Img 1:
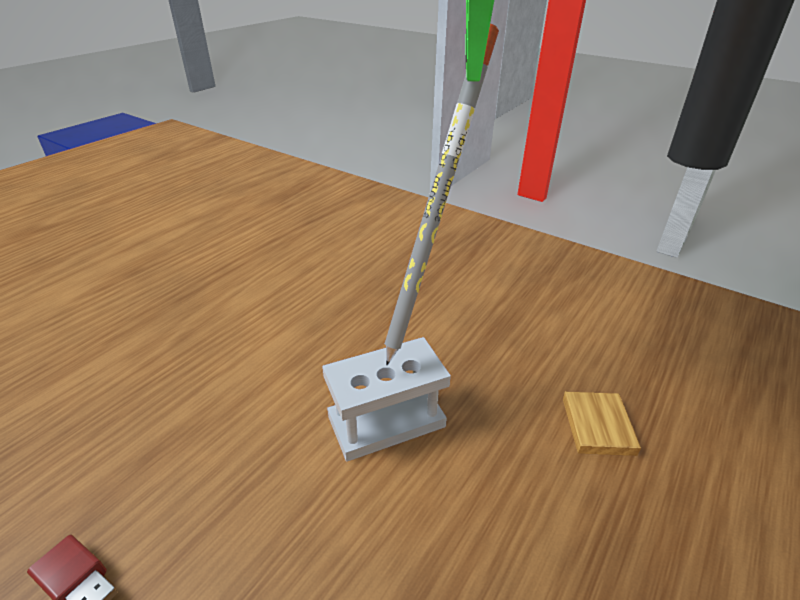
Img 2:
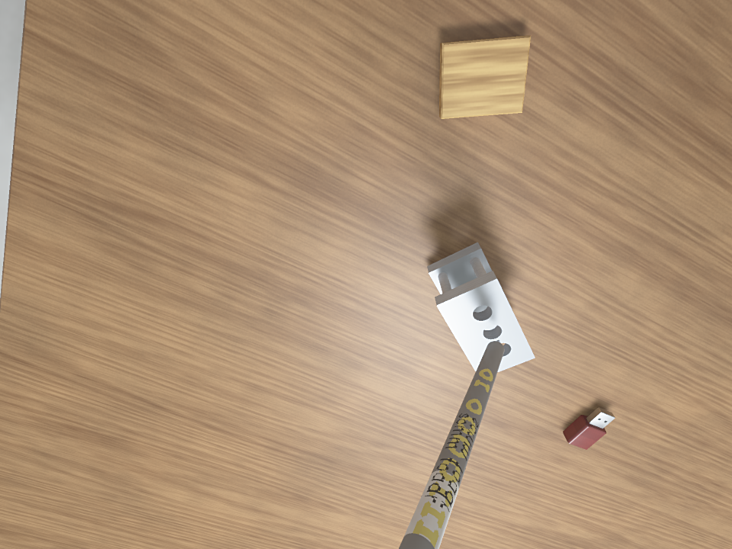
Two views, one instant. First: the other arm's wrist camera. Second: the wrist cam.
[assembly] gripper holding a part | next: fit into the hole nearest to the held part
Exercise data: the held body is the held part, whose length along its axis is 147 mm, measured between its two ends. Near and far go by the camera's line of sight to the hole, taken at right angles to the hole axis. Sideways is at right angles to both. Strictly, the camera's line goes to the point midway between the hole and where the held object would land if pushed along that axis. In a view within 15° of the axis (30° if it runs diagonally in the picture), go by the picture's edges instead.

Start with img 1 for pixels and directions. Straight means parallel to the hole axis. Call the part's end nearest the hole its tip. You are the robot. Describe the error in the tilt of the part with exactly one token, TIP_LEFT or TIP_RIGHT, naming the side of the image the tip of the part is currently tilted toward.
TIP_LEFT

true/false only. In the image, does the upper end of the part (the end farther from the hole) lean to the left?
false

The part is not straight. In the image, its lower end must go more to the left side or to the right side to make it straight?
right

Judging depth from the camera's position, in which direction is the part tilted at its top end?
Away from the camera's position

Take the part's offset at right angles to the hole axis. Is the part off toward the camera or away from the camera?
toward the camera
